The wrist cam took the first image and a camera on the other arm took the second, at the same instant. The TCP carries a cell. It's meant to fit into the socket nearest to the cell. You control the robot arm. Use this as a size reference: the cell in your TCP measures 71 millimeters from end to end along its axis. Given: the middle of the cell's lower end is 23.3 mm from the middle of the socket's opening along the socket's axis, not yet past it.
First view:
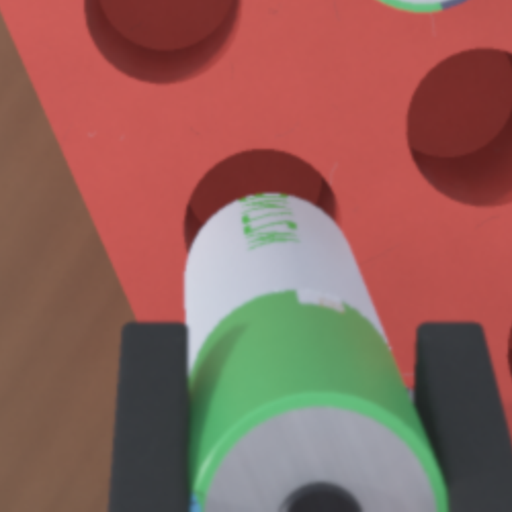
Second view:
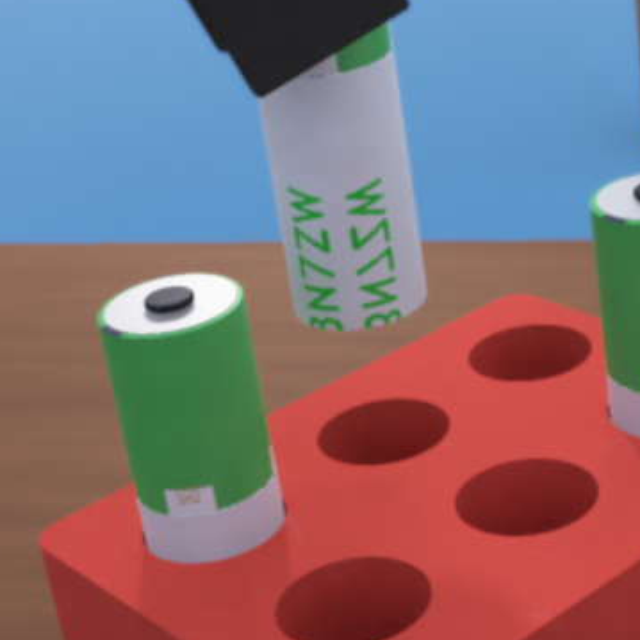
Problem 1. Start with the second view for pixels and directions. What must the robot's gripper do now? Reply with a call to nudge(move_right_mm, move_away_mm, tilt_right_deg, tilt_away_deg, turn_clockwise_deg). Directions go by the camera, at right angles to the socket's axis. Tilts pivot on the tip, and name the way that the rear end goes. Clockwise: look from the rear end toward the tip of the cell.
nudge(0.4, -0.1, 0, 0, 0)

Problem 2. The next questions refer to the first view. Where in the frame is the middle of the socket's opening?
(263, 228)

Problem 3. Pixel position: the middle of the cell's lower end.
(270, 278)

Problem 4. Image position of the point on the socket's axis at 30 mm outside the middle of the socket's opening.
(275, 292)

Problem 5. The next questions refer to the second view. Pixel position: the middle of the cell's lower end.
(361, 302)

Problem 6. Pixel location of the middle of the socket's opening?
(383, 430)

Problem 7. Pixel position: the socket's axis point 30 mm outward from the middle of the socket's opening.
(357, 264)

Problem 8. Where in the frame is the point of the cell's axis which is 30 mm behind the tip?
(333, 124)

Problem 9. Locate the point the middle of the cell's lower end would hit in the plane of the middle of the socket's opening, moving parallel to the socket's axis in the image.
(381, 430)

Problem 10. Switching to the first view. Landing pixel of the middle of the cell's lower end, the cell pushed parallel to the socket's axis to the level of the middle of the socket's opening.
(261, 231)
